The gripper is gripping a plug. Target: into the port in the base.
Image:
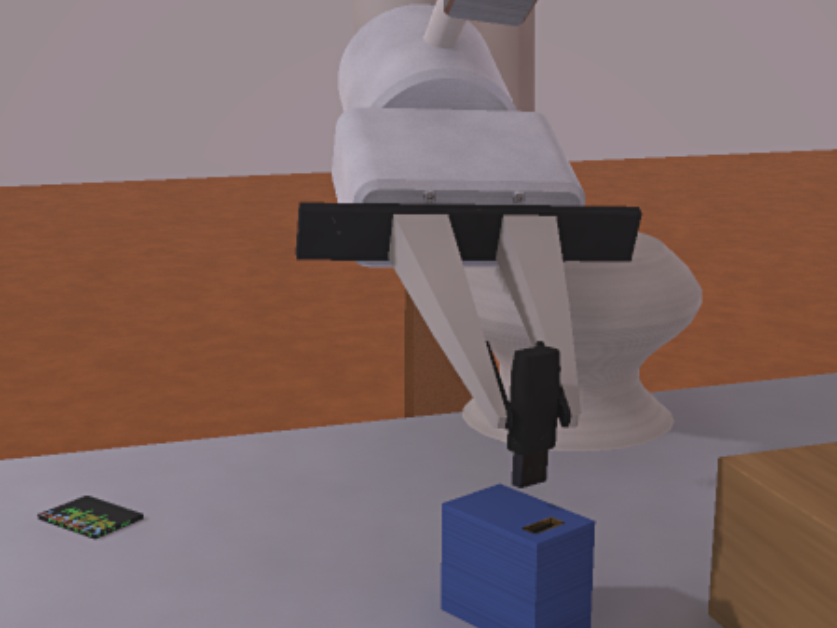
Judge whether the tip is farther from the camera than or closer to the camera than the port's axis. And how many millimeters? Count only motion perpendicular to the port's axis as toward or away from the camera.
Farther, 19 mm
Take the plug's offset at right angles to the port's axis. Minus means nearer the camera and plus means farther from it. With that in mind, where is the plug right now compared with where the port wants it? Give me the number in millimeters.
+19 mm
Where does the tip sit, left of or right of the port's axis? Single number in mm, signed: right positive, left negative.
-5
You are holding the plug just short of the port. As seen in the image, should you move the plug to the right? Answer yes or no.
Yes
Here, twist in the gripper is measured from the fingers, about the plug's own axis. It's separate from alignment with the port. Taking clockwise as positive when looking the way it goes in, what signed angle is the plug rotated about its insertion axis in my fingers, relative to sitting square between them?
-30°
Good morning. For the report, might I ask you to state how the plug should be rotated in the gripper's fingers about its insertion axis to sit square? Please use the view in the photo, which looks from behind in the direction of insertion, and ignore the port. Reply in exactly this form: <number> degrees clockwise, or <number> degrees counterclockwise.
30 degrees clockwise
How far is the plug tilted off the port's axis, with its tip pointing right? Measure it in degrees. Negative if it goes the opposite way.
-2
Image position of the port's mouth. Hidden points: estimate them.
[543, 525]
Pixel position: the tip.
[529, 483]
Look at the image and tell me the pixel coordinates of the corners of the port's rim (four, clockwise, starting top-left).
[523, 528], [551, 518], [563, 522], [535, 533]
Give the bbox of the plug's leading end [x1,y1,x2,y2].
[510, 477, 546, 488]
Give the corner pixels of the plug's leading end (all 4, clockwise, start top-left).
[510, 485], [537, 477], [546, 481], [520, 488]
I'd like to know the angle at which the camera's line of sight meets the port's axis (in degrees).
67 deg
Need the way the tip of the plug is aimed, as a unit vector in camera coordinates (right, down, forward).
[-0.04, 0.97, 0.24]
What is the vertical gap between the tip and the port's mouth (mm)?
7 mm
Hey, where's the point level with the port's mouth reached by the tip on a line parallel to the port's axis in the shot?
[528, 502]
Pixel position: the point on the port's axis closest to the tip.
[543, 506]
